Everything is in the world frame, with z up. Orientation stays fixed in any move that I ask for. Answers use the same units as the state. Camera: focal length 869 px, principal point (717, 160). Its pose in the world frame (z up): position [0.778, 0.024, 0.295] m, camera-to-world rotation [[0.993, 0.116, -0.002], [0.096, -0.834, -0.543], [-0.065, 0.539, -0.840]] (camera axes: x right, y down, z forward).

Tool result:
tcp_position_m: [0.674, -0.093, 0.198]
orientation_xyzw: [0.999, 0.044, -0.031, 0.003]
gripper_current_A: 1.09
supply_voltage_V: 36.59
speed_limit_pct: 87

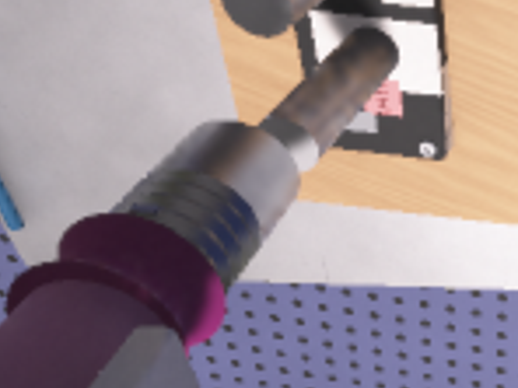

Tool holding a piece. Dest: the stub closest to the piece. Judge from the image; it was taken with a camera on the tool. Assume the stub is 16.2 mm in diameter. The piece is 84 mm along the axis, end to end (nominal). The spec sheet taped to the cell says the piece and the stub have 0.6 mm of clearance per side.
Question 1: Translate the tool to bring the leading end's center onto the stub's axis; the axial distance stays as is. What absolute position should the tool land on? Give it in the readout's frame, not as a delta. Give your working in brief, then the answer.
Now at [0.674, -0.093, 0.198]
Move by [0.000, -0.005, 0.000]
x: 0.674 + 0.000 = 0.674
y: -0.093 - 0.005 = -0.098
z: 0.198 + 0.000 = 0.198
=> [0.674, -0.098, 0.198]
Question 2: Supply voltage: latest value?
36.59 V
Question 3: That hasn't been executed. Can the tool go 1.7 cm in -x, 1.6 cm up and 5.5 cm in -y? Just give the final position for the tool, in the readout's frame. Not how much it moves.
[0.657, -0.148, 0.214]
